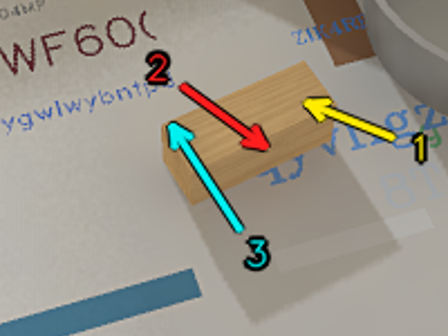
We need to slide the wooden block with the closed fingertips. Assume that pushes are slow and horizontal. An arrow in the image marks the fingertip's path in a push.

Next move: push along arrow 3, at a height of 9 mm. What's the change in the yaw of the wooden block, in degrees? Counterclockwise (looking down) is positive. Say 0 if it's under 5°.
-55
